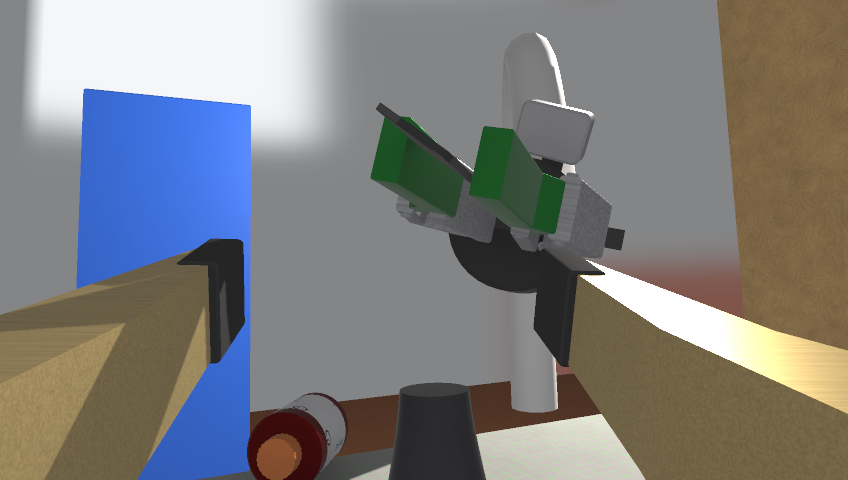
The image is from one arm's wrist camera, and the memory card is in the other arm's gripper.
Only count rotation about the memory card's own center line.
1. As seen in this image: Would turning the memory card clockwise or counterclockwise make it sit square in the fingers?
counterclockwise

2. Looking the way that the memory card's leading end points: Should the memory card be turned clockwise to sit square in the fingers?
yes

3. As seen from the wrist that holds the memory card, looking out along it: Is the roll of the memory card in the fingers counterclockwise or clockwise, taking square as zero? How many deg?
26° counterclockwise
